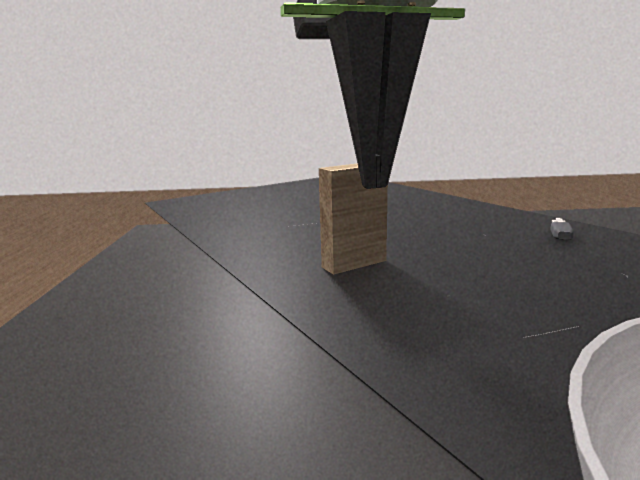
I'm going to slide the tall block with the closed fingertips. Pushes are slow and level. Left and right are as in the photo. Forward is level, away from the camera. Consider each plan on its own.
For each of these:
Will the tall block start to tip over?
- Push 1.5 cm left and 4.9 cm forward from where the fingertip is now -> Yes
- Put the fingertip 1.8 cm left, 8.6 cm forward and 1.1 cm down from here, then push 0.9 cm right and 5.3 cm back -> Yes
